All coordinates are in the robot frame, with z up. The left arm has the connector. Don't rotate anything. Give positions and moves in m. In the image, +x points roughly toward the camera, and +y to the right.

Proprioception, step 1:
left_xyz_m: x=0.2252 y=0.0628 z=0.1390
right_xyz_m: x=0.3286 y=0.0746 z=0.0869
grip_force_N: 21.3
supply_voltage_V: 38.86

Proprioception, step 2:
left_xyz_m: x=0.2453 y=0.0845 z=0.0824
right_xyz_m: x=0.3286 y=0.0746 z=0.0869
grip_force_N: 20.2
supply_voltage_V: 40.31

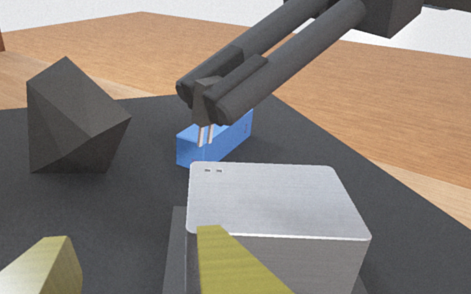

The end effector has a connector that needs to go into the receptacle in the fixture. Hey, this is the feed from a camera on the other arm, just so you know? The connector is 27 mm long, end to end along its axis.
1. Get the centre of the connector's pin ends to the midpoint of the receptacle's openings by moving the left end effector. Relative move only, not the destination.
x=-0.0033 y=0.0047 z=-0.0141
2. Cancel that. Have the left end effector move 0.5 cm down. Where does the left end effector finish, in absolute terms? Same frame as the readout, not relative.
x=0.2453 y=0.0845 z=0.0774
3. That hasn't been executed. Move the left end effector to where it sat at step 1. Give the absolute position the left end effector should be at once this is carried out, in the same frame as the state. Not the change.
x=0.2252 y=0.0628 z=0.1390
